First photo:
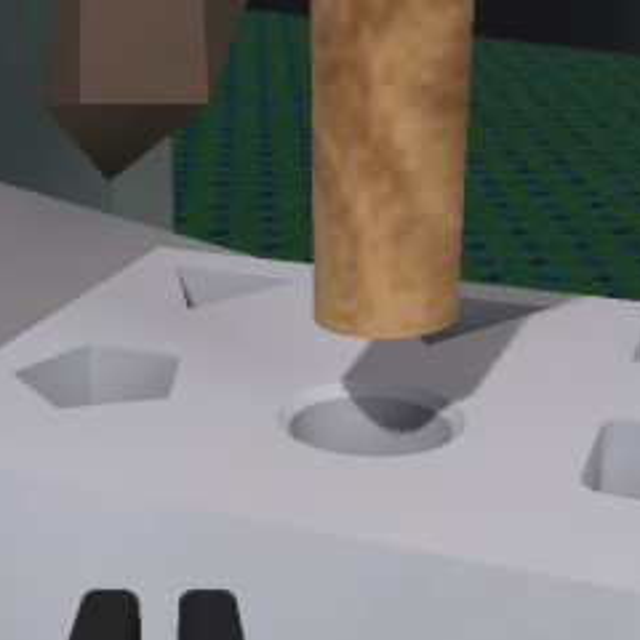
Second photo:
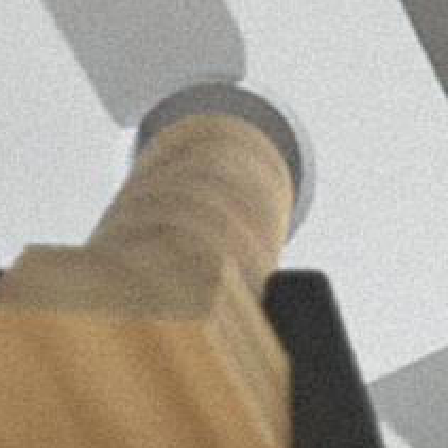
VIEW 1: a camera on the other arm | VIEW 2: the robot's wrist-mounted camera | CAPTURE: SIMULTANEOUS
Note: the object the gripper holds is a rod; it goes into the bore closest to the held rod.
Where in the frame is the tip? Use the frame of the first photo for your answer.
[384, 316]
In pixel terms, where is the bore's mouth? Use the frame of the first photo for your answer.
[370, 416]
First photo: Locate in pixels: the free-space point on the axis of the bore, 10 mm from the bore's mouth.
[374, 357]
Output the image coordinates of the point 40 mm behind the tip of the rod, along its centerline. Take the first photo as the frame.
[391, 31]
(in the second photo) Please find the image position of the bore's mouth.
[214, 174]
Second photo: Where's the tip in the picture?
[211, 193]
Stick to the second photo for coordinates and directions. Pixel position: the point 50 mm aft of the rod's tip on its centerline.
[162, 316]
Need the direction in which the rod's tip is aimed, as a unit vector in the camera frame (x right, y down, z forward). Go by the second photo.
[0.11, -0.35, 0.93]
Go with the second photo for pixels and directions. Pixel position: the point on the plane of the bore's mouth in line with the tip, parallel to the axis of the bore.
[215, 165]
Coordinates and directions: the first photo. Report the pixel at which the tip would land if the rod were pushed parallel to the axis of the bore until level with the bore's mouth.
[377, 414]
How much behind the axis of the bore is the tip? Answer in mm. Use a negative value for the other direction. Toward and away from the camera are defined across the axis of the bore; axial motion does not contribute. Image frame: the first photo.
1
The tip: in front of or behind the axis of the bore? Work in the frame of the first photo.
behind
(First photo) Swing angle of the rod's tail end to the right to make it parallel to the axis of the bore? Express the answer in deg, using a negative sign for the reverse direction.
3
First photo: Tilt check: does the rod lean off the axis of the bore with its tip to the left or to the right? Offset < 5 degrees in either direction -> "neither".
neither
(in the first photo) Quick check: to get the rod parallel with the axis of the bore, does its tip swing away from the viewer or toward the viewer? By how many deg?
away, 2 degrees
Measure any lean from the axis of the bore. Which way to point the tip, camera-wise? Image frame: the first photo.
Away from the camera.
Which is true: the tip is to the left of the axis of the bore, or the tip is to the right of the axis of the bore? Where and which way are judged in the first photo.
right
